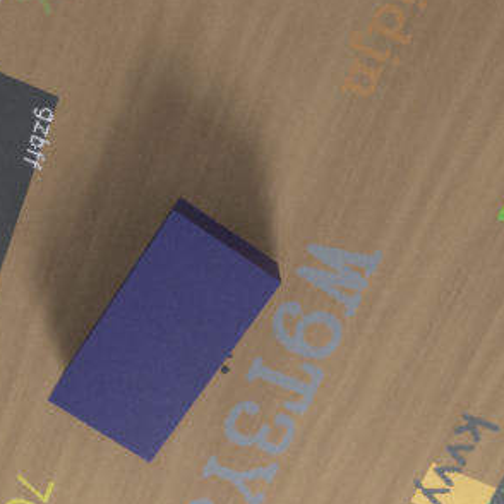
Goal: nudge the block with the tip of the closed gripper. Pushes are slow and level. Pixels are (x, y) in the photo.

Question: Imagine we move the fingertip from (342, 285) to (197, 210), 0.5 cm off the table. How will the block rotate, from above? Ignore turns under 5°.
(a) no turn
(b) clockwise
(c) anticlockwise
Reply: c
